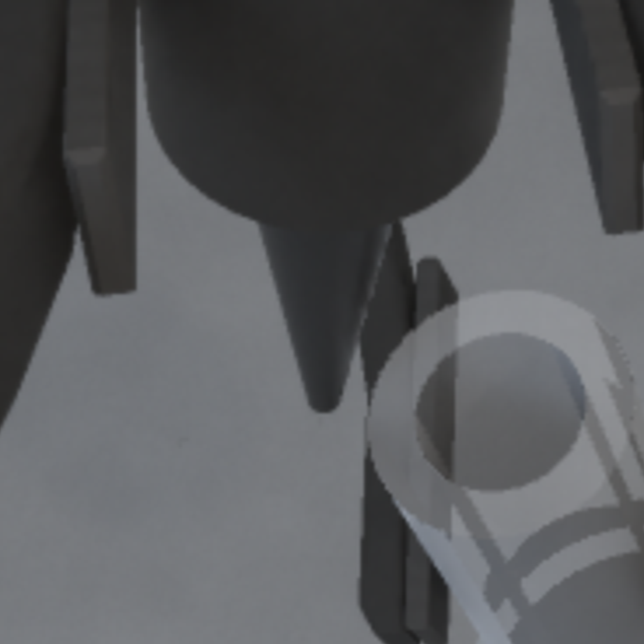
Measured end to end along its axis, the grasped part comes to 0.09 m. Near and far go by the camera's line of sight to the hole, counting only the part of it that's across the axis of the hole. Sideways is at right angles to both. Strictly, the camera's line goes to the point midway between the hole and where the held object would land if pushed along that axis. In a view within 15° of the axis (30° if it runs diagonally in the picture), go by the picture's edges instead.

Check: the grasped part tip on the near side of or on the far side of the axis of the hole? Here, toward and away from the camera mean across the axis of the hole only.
far side

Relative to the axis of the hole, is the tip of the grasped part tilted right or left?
left

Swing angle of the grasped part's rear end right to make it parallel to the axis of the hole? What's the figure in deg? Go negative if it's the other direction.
-16

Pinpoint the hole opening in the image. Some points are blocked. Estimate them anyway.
x=500, y=410

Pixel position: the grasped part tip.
x=324, y=398

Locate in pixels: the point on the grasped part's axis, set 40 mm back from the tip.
x=326, y=33

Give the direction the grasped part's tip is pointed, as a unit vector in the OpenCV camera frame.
[-0.11, 0.57, 0.81]

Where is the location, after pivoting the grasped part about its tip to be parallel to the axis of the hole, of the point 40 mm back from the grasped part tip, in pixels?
x=117, y=77

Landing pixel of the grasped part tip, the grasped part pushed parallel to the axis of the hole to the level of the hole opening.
x=334, y=414

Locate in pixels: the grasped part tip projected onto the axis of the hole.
x=492, y=395
